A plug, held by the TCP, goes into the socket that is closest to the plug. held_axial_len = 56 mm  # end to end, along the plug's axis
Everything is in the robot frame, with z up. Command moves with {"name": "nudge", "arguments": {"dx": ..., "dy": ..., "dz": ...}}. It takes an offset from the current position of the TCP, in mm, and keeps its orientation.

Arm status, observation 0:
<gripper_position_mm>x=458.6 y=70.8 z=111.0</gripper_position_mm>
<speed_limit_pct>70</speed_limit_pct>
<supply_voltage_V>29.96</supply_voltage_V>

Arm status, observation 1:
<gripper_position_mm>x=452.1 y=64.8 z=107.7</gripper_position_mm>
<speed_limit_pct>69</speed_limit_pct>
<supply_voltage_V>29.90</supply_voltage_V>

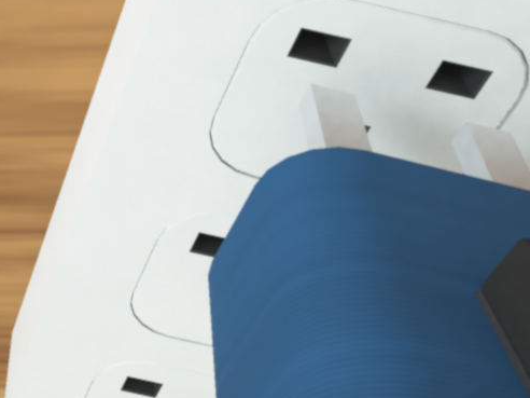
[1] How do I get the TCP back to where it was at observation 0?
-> {"name": "nudge", "arguments": {"dx": 6.5, "dy": 6.0, "dz": 3.3}}

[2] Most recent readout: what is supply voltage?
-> 29.90 V
